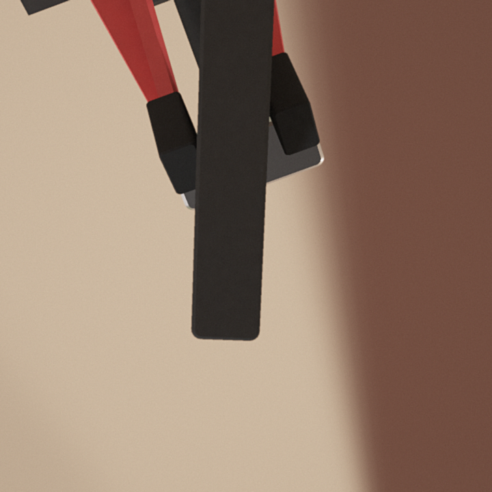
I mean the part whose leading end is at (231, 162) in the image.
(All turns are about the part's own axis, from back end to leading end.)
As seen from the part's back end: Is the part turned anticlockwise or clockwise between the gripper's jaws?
Anticlockwise
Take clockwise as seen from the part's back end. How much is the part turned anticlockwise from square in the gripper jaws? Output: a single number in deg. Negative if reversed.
22
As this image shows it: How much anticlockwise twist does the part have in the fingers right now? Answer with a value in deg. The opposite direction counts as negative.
-22
